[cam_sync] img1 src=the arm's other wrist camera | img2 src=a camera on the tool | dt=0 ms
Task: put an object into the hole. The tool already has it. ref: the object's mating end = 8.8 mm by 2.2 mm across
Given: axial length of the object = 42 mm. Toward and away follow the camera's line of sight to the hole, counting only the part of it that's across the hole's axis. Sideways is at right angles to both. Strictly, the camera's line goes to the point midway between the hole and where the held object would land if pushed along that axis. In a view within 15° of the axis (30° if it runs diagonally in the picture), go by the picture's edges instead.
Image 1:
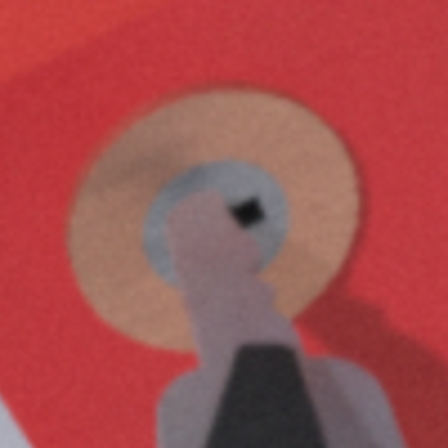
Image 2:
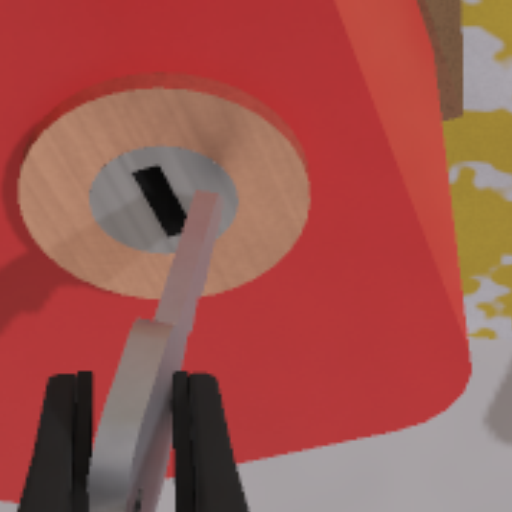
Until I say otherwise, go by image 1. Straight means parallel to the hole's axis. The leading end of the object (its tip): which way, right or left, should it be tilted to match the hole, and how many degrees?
Left, 7°

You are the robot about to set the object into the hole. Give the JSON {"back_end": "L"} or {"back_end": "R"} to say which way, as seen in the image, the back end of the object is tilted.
{"back_end": "L"}

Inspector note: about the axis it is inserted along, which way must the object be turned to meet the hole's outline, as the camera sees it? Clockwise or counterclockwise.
counterclockwise

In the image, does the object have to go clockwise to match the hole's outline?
No.

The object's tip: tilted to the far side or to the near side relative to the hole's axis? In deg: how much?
near side, 9°

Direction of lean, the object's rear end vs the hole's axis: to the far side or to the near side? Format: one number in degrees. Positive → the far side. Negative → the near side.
9

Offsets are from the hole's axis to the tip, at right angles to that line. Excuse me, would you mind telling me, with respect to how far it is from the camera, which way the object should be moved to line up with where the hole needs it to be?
Farther from the camera

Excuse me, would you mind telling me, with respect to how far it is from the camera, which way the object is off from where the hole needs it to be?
Too near the camera
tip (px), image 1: (205, 199)
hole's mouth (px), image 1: (217, 228)
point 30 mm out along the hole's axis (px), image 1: (313, 411)
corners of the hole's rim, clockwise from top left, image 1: (166, 238), (256, 194), (266, 218), (177, 260)
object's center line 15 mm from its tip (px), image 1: (239, 312)
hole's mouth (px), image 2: (163, 201)
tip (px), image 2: (211, 206)
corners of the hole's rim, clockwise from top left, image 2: (131, 172), (159, 164), (194, 230), (167, 237)
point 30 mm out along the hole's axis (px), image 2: (152, 445)
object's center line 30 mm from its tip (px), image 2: (139, 437)
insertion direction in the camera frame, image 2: [0.04, -0.78, 0.63]
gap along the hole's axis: 2.4 mm
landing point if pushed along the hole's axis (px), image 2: (211, 188)
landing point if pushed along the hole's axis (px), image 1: (198, 187)
